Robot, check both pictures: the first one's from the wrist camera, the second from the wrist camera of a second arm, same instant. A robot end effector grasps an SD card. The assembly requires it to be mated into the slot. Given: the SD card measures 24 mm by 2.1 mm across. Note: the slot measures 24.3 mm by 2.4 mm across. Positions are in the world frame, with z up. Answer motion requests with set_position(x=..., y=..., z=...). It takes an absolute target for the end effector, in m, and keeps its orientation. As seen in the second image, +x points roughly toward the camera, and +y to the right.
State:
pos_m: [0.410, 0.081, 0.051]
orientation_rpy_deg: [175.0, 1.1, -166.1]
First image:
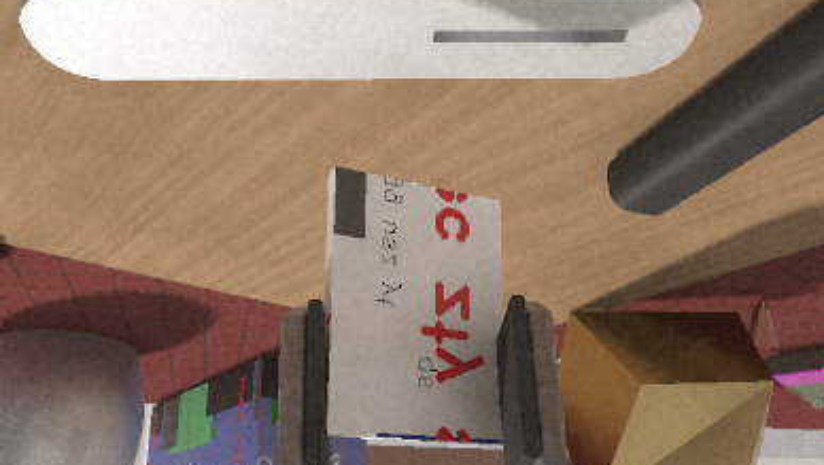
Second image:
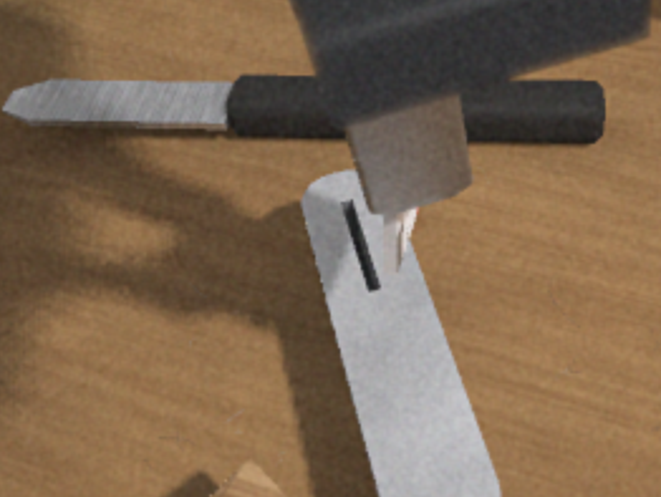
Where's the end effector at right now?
[0.410, 0.081, 0.051]
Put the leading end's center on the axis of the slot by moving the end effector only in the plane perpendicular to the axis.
set_position(x=0.398, y=0.071, z=0.051)
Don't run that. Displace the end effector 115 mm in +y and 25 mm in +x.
set_position(x=0.435, y=0.196, z=0.051)
